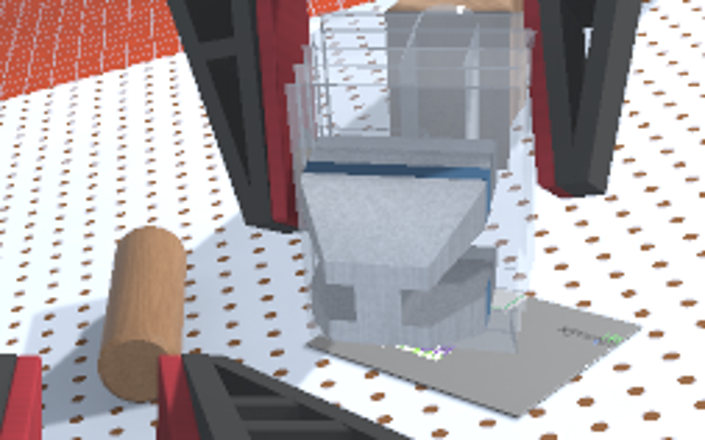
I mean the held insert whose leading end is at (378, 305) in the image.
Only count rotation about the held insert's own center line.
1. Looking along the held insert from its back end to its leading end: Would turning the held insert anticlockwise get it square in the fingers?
No

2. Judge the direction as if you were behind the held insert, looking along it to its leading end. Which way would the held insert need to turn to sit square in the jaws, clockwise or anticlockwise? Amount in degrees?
Clockwise, 11 degrees

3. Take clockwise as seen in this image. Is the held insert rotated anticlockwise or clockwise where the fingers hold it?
Clockwise

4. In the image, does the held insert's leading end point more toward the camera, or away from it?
Toward

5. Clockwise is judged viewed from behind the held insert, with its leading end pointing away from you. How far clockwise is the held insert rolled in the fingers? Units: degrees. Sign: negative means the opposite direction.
-11
